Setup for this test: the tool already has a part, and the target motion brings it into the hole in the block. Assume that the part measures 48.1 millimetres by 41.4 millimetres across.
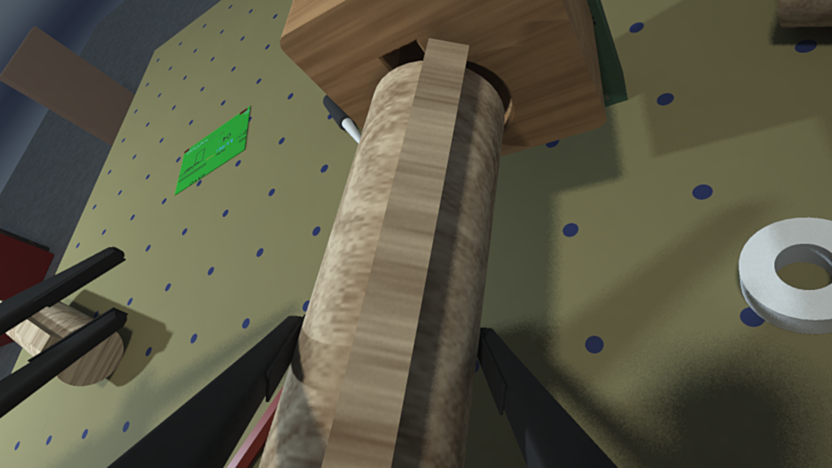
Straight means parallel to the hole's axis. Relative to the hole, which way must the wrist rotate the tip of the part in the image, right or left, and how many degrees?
Left, 5 degrees
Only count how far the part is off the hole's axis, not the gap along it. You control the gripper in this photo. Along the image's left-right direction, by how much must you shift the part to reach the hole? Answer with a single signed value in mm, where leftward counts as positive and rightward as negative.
-2.5 mm
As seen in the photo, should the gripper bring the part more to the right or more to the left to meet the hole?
It should bring it more to the right.
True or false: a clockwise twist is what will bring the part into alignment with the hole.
False
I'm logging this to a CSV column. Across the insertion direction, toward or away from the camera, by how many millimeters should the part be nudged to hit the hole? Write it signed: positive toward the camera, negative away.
-3.8
